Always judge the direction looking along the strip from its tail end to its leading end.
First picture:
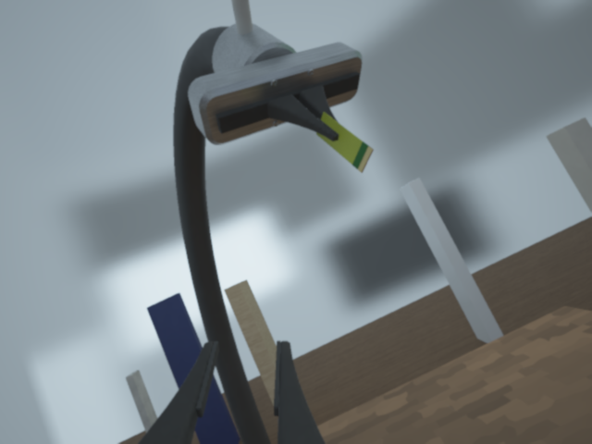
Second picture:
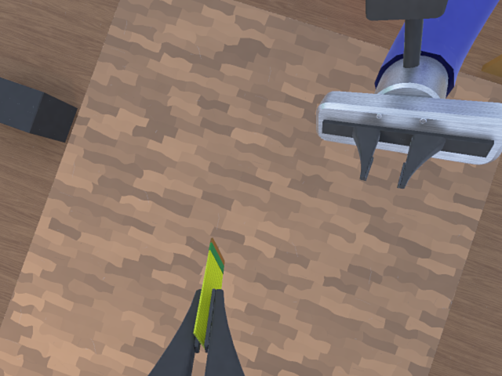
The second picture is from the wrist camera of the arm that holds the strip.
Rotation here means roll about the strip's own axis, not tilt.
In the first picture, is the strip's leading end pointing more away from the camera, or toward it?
Toward
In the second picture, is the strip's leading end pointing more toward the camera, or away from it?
Away
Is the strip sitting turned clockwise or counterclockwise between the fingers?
Counterclockwise
